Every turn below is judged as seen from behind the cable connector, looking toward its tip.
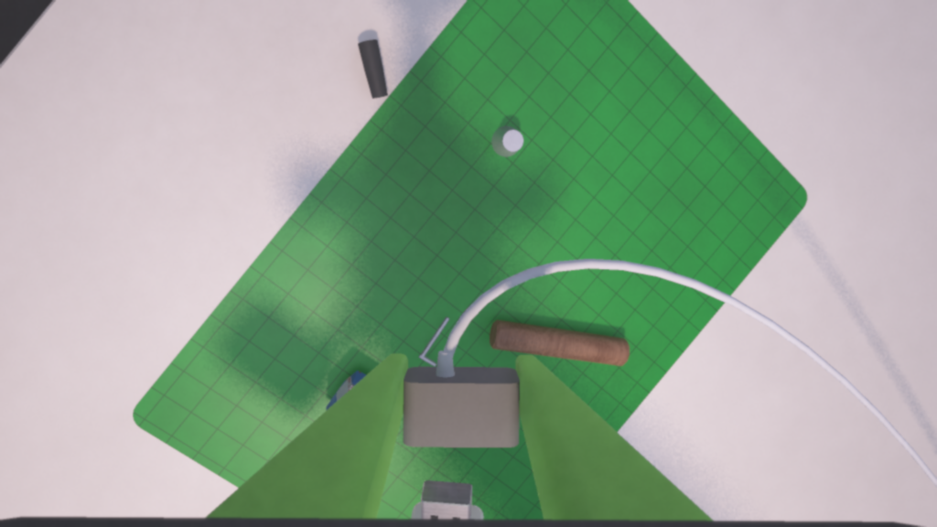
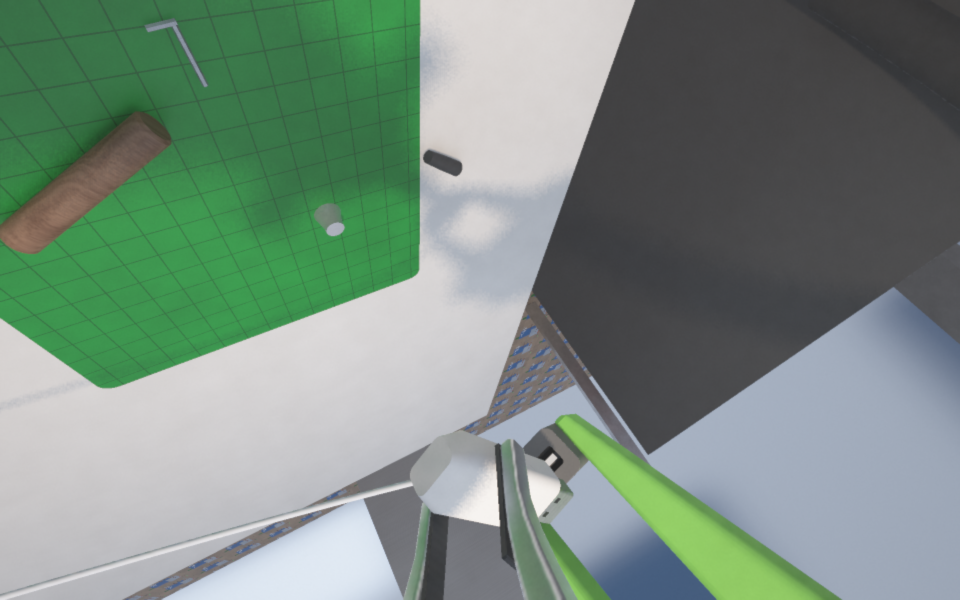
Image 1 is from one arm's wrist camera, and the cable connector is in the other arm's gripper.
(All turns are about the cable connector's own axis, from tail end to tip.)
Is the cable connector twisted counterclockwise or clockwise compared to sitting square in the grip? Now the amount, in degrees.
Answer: counterclockwise, 12.7°

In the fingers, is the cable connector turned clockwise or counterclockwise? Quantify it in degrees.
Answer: counterclockwise, 12.7°
